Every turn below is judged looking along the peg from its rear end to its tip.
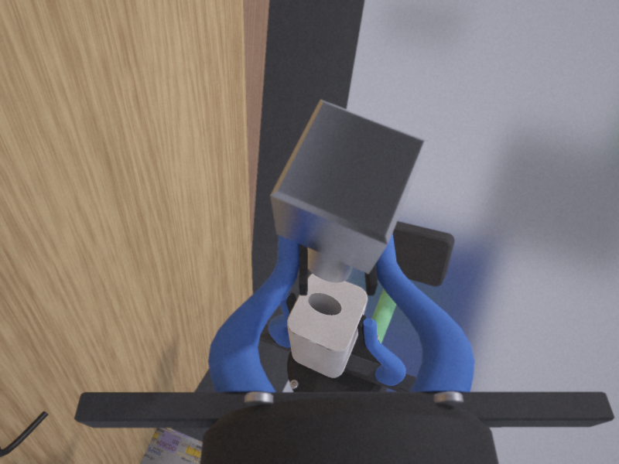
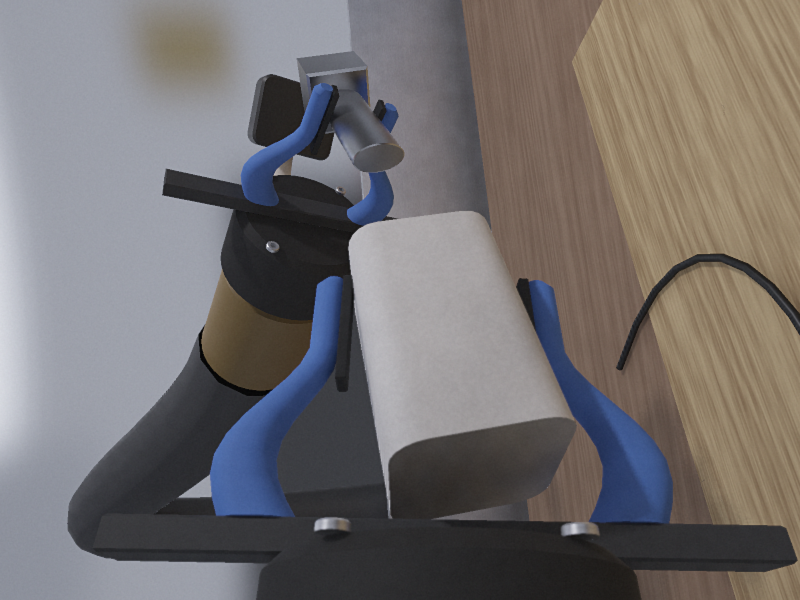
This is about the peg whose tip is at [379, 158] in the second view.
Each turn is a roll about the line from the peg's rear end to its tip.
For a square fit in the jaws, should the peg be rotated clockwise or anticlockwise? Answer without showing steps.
Anticlockwise
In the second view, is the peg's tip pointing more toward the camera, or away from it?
Toward
